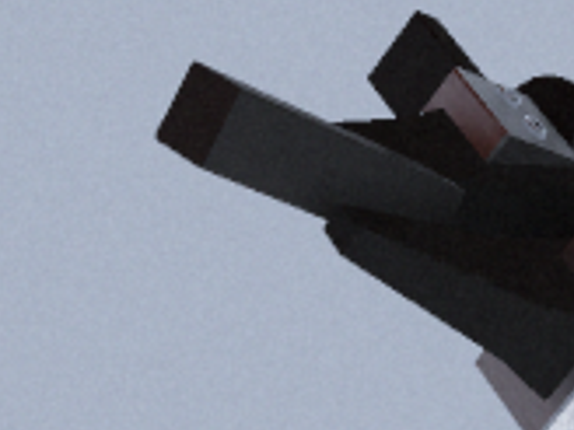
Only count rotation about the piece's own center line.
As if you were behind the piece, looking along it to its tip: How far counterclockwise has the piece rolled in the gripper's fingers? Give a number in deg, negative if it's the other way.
-17

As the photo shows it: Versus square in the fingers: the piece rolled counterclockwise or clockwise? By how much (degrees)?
Counterclockwise, 17°

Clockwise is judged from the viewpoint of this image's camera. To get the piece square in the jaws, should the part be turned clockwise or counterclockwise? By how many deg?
Clockwise, 17°
